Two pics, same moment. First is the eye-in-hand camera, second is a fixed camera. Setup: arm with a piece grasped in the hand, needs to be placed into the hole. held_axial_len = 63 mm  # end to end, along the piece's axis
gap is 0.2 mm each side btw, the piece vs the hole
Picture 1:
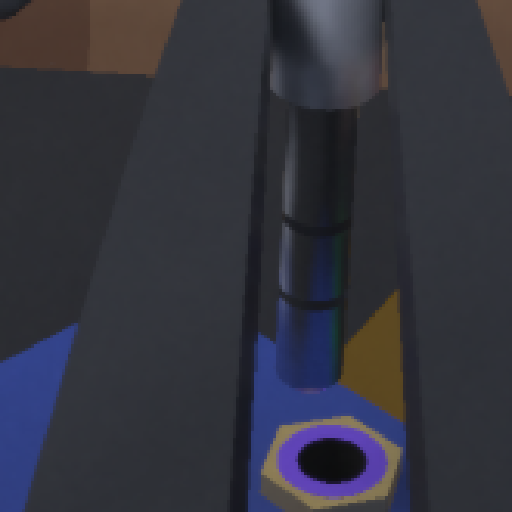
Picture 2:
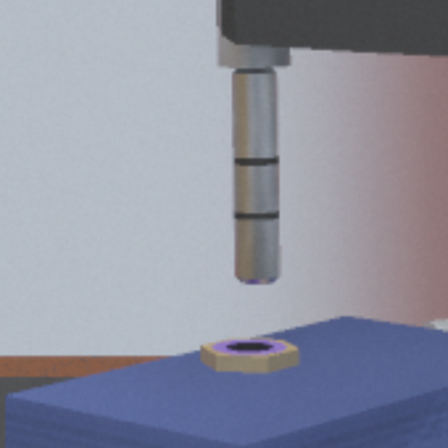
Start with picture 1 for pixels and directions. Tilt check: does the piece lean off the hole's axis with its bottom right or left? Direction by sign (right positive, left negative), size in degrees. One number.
-1.0
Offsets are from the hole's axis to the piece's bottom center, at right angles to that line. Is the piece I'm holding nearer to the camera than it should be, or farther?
It's nearer than it should be.
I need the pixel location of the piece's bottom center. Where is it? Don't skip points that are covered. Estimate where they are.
(308, 377)
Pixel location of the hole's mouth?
(332, 460)
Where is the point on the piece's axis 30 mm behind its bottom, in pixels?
(324, 82)
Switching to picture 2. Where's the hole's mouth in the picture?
(249, 347)
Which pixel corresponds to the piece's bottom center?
(257, 282)
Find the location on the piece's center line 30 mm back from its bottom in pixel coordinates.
(254, 66)
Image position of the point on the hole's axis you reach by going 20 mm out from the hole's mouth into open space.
(247, 204)
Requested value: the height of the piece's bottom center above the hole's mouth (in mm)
9.5 mm
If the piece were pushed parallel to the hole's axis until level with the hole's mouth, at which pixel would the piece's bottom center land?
(258, 350)
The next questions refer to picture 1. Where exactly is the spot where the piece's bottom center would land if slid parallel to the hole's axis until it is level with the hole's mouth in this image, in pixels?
(305, 467)
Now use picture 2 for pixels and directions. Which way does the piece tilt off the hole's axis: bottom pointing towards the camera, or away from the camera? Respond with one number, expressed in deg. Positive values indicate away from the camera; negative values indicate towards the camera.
-1.0
